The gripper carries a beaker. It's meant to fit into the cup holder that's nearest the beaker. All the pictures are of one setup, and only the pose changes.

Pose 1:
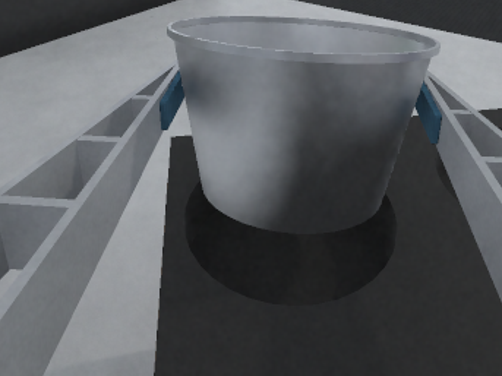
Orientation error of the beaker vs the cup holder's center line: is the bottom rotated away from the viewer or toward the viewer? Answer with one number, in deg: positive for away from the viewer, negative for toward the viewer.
-14
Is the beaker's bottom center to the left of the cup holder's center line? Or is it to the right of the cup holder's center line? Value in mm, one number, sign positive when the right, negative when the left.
0
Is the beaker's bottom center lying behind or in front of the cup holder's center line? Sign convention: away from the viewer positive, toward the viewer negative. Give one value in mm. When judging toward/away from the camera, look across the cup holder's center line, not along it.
2
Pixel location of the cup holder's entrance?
[289, 208]

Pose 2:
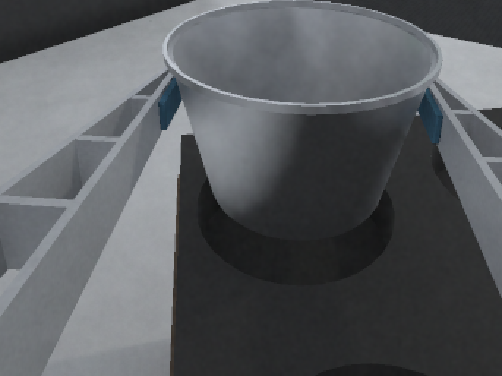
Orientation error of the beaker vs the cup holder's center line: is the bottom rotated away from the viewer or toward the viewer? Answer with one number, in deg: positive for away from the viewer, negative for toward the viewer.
0
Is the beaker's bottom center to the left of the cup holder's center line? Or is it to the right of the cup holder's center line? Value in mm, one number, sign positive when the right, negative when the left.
0
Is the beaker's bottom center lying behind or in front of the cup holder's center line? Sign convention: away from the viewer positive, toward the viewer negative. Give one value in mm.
0
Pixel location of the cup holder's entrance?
[294, 200]
